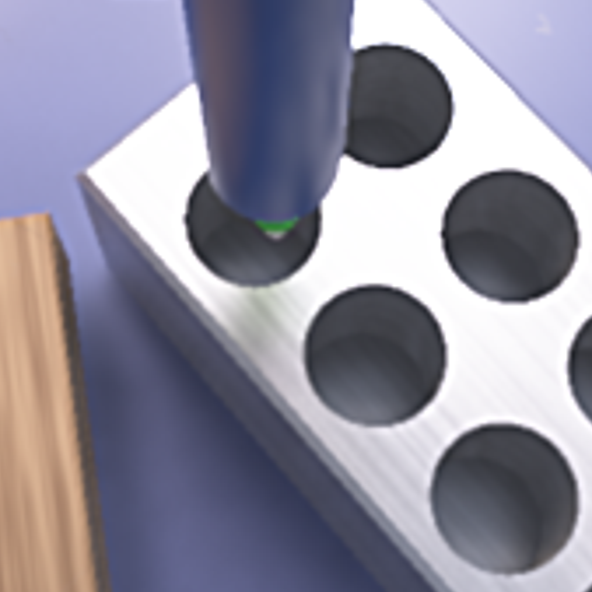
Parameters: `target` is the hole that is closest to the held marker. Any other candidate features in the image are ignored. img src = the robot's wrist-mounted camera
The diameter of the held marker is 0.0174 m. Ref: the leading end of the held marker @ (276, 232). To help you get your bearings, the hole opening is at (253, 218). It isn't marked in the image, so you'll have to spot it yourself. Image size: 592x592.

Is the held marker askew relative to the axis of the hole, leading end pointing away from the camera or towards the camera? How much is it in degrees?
0.0 degrees

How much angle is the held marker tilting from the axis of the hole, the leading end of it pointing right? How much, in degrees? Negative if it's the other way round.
+0.7

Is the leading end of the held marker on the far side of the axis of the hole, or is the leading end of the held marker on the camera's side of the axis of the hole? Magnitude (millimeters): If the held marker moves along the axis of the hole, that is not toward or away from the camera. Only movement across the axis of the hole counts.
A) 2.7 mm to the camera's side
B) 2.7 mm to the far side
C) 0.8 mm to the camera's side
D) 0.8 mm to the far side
A
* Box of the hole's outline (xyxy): [182, 150, 324, 287]

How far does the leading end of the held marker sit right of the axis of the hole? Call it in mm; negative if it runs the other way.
+3.3

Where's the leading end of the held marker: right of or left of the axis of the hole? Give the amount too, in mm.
Right, 3.3 mm
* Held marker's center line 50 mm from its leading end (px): (273, 125)
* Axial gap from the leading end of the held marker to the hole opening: 1.8 mm
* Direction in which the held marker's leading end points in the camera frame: [0.01, 0.35, 0.94]
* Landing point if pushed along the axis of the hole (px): (276, 235)
